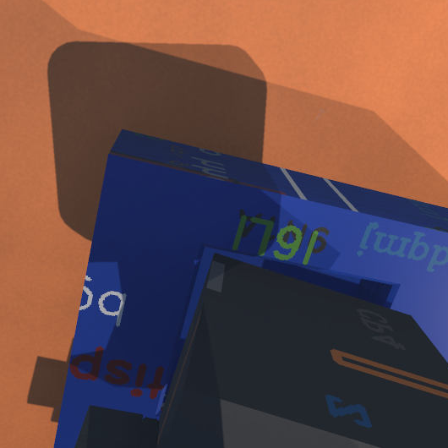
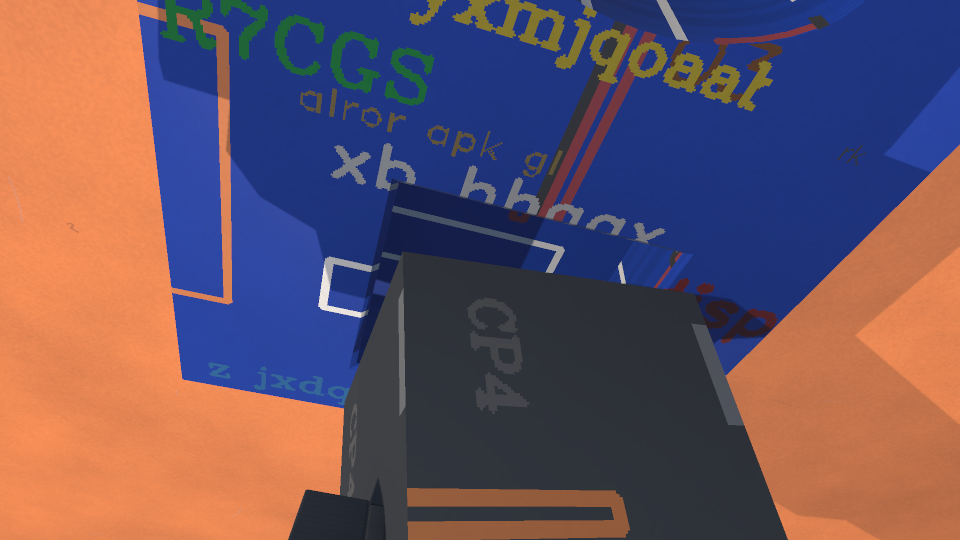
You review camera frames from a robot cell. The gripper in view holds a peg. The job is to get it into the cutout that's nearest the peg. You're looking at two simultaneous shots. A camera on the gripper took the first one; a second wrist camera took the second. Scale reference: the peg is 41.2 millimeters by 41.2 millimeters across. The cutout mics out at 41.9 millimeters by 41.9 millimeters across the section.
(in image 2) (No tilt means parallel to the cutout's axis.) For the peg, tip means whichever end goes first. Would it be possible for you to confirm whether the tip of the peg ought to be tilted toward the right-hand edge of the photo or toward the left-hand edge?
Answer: It ought to be tilted toward the right-hand edge.
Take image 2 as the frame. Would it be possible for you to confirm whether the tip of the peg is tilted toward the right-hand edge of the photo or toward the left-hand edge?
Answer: It is tilted toward the left-hand edge.
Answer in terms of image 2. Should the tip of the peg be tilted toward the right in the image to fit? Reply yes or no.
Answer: yes
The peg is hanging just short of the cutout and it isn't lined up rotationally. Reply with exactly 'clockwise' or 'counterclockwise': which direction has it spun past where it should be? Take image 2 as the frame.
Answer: clockwise
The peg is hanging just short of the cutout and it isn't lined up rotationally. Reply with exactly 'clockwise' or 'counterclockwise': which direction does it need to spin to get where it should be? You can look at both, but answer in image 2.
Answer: counterclockwise
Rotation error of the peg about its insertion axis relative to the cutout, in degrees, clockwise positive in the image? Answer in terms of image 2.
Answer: +3
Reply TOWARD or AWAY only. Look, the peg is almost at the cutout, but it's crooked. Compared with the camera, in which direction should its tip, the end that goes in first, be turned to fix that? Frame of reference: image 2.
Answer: AWAY
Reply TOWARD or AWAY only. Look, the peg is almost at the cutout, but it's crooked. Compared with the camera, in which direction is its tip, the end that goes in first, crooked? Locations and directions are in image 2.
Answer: TOWARD
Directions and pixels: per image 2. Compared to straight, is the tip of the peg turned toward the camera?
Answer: Yes
